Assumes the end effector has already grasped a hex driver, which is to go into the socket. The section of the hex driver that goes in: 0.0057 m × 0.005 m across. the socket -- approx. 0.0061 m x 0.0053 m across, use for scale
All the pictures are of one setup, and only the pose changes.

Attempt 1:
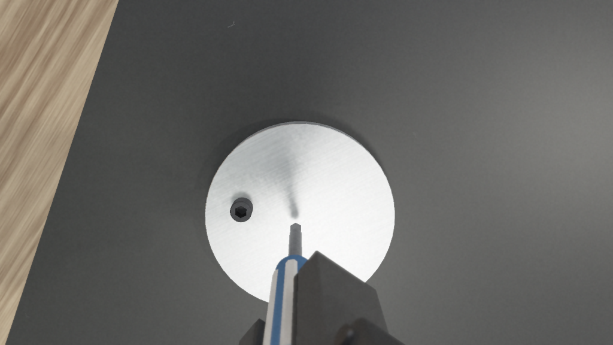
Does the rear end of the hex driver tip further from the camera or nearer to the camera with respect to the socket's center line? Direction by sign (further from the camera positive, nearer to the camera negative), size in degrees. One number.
0

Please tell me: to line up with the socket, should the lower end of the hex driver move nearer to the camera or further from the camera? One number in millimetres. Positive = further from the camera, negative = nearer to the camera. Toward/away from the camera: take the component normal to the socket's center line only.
-1.6

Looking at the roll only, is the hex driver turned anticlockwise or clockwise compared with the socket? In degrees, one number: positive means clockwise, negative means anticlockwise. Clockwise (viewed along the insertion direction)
-5

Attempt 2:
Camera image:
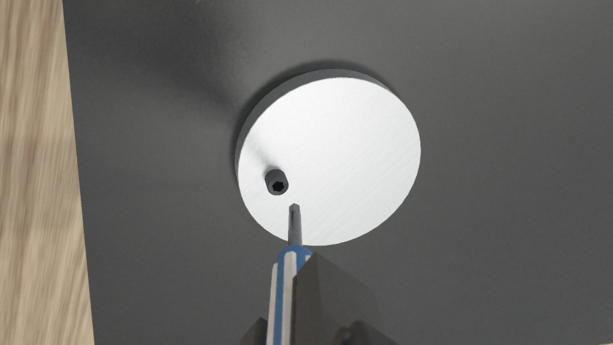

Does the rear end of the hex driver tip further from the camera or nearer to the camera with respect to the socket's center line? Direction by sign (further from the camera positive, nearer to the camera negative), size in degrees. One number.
-15

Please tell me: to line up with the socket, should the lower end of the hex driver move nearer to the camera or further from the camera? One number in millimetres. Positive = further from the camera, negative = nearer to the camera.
-8.7

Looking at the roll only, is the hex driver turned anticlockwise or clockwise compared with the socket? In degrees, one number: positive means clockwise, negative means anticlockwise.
6

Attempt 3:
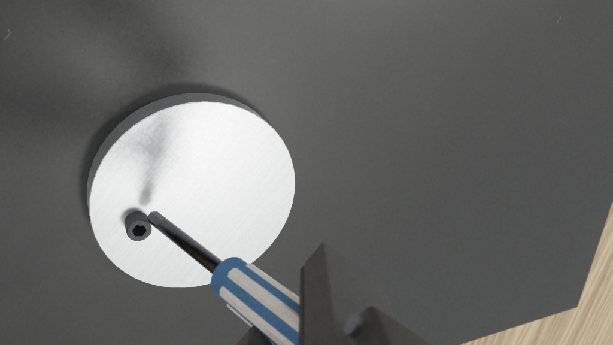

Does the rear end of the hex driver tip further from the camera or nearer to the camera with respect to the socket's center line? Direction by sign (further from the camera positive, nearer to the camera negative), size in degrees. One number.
0

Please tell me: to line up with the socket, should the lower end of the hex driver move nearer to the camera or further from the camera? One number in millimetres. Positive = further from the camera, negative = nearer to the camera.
5.3

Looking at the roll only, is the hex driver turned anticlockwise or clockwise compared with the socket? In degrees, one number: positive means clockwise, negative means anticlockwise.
1

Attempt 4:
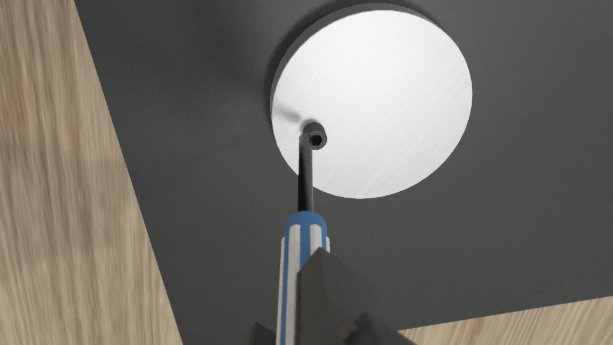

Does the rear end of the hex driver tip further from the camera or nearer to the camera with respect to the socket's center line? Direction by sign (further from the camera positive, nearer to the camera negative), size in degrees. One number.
4

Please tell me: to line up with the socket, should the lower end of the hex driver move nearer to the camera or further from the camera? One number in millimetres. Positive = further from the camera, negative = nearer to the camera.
5.0

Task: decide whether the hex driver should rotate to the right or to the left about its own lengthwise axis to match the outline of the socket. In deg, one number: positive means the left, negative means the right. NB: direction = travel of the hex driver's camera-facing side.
1

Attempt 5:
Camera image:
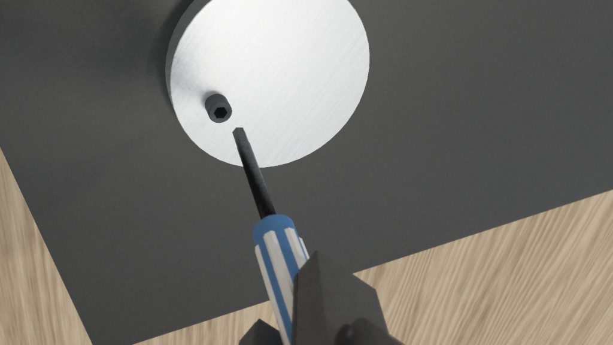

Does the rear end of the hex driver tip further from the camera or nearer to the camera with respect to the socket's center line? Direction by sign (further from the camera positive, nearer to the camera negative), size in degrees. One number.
4

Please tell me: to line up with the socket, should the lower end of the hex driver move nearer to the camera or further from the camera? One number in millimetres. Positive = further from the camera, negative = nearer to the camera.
-5.2

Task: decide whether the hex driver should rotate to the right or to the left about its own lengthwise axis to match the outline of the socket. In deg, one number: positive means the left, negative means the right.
1

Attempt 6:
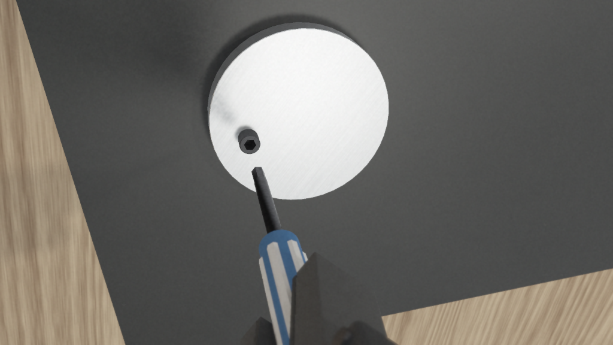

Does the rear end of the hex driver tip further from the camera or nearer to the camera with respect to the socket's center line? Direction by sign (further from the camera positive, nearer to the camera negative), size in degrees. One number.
0

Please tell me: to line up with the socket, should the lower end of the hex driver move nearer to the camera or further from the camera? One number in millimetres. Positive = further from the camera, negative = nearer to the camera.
0.0

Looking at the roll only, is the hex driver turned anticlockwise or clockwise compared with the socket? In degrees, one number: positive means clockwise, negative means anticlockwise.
0

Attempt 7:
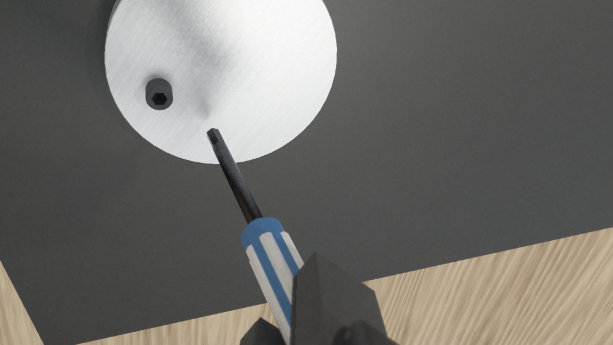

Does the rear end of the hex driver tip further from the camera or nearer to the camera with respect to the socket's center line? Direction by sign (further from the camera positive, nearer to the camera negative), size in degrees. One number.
8

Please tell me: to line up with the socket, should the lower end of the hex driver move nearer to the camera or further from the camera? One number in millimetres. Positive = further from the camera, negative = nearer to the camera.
-16.5

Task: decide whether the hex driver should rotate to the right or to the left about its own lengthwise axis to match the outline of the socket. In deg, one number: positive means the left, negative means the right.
18

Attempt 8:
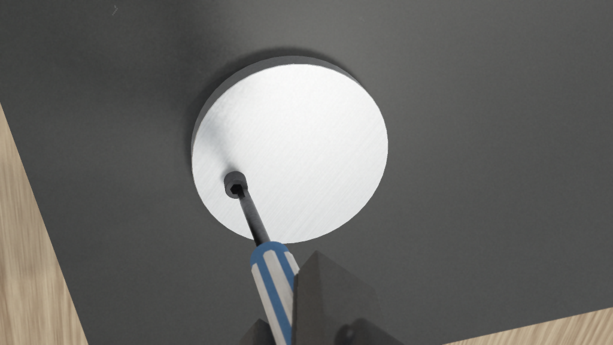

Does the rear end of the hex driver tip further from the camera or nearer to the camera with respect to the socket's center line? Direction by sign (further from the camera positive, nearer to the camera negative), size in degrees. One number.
-5

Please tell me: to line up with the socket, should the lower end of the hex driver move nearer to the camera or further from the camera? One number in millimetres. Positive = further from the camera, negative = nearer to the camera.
-2.3

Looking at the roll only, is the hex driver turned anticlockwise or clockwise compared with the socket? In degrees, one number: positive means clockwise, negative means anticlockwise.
16
